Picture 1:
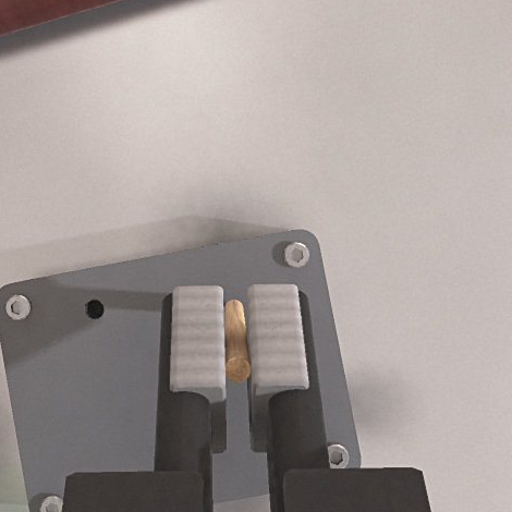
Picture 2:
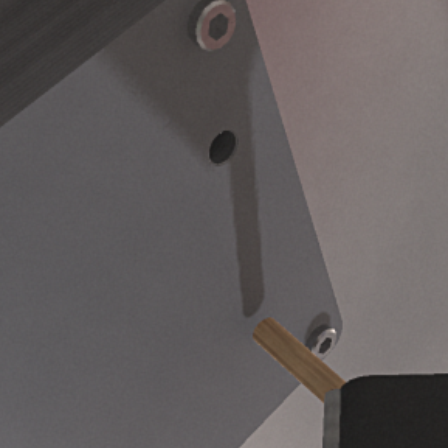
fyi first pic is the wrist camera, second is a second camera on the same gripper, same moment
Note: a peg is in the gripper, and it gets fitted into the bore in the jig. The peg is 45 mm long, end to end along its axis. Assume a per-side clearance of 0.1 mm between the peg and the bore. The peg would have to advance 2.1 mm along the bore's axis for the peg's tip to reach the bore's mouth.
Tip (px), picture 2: x=264, y=329
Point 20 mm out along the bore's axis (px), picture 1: x=75, y=319
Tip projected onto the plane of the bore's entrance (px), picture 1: x=233, y=307
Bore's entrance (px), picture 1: x=94, y=309
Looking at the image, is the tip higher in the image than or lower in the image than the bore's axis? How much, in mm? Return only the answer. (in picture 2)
Lower, 16.5 mm
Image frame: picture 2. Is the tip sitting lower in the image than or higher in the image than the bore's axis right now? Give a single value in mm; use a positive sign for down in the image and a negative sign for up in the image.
16.5
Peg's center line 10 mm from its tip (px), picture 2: x=310, y=370
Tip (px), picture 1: x=233, y=308
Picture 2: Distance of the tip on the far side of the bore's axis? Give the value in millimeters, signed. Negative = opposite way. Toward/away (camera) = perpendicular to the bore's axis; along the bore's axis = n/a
25.9
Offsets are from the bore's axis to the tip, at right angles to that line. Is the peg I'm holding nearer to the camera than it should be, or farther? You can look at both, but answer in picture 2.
It's farther than it should be.
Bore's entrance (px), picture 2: x=223, y=148
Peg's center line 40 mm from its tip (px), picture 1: x=237, y=360
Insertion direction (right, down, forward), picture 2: [-0.75, -0.45, 0.48]
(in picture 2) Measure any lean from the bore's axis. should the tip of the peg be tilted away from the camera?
no
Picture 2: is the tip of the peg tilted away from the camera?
yes
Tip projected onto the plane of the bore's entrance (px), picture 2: x=254, y=322
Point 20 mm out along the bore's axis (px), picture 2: x=349, y=221
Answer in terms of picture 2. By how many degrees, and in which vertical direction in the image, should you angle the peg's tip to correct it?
5° down
